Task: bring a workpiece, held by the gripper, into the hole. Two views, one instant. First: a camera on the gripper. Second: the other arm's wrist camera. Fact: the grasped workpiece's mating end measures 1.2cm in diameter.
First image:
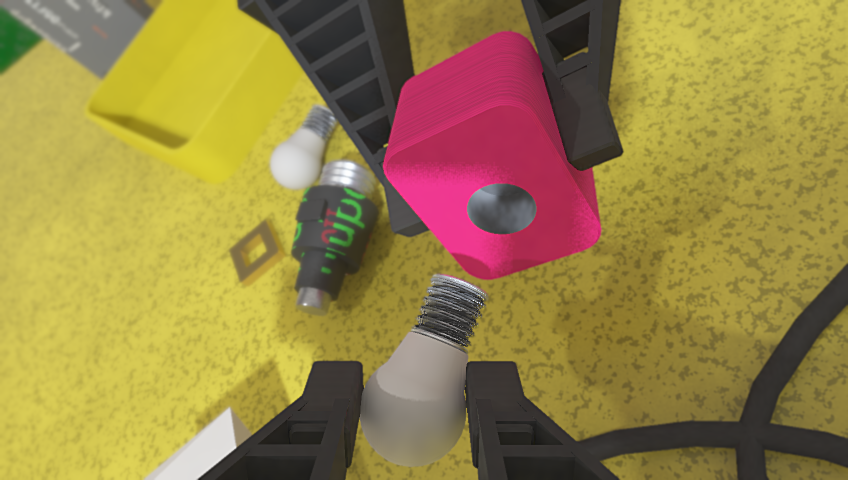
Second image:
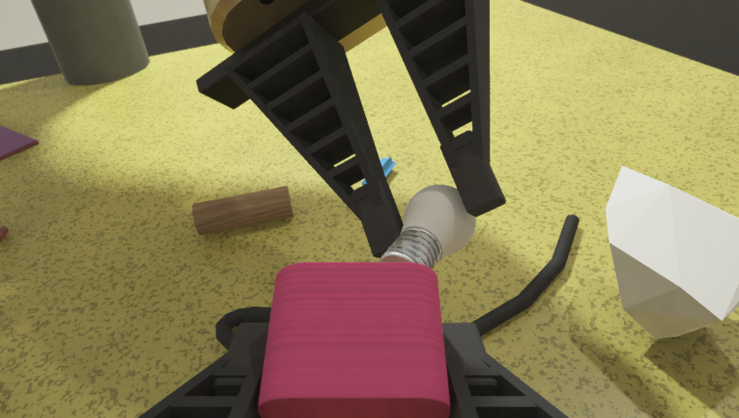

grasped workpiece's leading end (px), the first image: (461, 285)
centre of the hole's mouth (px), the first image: (501, 209)
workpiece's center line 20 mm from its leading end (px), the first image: (422, 385)
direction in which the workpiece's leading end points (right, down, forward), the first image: [0.37, -0.90, 0.25]
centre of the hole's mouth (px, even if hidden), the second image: (356, 318)
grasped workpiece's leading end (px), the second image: (399, 274)
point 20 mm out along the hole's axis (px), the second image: (357, 243)
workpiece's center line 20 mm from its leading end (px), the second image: (432, 229)
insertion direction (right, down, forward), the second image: [0.00, 0.77, -0.64]
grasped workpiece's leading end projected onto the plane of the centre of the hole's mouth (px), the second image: (401, 324)
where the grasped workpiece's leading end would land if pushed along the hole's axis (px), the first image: (465, 236)
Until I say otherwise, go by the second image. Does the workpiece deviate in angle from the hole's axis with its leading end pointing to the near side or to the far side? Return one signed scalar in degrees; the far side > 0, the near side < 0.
-16
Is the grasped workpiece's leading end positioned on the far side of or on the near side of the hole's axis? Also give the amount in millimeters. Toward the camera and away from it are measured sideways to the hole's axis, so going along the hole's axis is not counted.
far side, 3.4 mm
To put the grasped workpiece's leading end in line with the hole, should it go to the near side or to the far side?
near side
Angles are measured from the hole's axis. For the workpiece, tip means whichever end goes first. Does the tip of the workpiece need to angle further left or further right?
Further right
